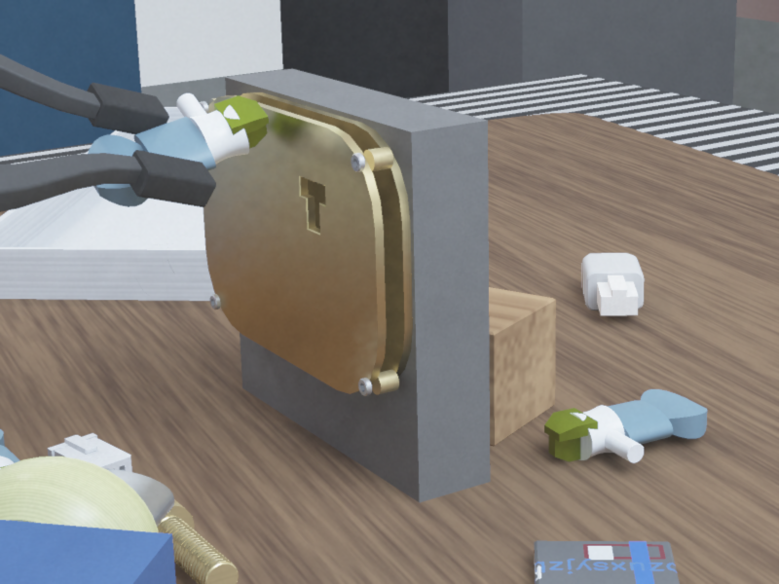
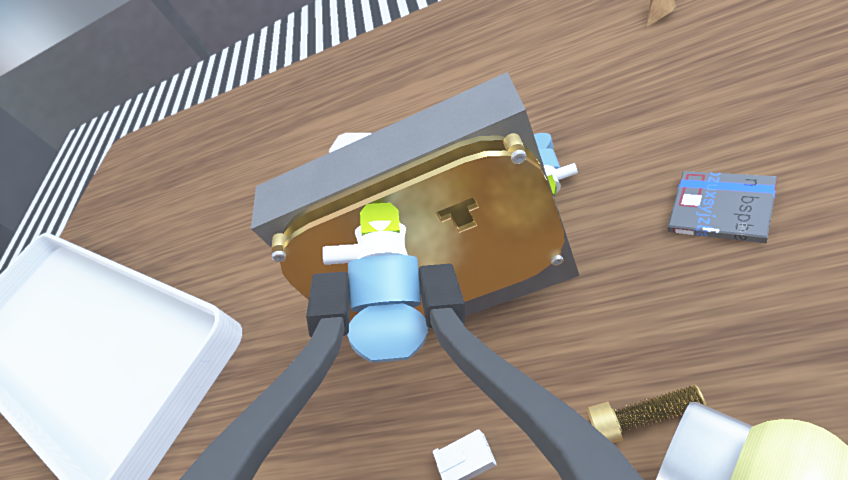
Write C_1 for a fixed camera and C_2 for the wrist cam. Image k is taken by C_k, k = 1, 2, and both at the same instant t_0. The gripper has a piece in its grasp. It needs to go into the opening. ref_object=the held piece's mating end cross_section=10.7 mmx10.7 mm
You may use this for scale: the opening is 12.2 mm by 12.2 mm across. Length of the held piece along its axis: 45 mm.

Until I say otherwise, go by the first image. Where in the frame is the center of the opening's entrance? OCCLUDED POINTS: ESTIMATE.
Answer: (312, 206)

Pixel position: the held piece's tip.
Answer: (263, 119)

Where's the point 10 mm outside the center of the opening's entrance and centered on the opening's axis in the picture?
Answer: (275, 213)

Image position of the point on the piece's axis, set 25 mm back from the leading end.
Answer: (168, 153)

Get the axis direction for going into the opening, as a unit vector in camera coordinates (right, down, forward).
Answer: [0.85, -0.18, 0.50]

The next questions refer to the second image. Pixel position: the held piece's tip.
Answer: (378, 209)

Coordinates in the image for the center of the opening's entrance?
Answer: (461, 217)

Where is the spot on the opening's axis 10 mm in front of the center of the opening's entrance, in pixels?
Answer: (467, 240)

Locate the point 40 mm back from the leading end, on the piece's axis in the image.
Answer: (388, 342)

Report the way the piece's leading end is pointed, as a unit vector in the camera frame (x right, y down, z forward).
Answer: [-0.10, -0.89, 0.45]

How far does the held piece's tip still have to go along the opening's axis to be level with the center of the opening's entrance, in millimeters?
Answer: 2 mm

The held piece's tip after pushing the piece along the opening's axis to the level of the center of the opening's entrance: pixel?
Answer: (378, 205)

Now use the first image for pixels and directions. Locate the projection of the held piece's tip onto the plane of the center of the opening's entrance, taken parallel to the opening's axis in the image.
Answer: (269, 118)

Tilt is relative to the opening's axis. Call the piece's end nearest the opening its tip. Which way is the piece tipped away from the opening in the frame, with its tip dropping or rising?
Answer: rising

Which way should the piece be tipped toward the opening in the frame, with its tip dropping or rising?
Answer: dropping

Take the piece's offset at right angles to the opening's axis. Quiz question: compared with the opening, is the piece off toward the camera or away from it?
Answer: Away from it

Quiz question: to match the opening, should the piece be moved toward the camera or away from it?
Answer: Toward it

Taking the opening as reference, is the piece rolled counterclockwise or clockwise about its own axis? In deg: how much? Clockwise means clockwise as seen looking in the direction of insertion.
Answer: clockwise, 24.2°

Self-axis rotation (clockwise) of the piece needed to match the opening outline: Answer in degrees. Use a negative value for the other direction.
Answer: -24.2

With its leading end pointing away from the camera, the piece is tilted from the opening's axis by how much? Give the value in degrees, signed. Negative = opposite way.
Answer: -10.7

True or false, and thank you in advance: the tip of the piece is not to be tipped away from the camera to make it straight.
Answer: False
